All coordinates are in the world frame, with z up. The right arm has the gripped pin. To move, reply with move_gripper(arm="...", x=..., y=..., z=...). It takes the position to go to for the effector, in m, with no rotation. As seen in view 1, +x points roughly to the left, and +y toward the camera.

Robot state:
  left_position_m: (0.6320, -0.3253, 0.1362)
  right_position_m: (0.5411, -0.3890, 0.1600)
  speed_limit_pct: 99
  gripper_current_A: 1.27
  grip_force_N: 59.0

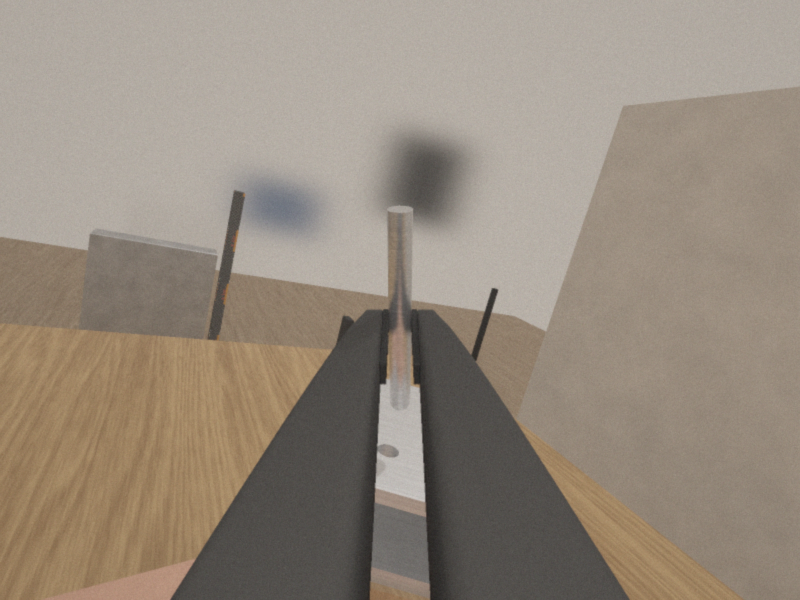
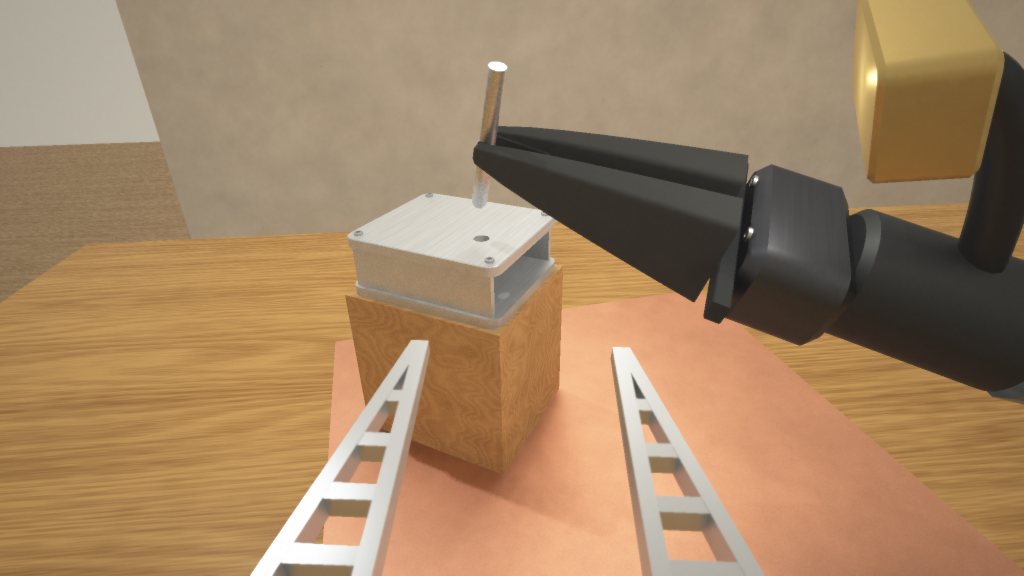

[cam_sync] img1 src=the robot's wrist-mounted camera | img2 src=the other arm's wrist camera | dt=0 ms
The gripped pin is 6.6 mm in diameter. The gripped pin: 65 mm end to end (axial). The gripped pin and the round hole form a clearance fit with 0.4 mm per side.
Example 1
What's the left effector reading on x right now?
0.6320

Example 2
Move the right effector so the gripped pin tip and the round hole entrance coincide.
move_gripper(arm="right", x=0.5411, y=-0.3882, z=0.1448)
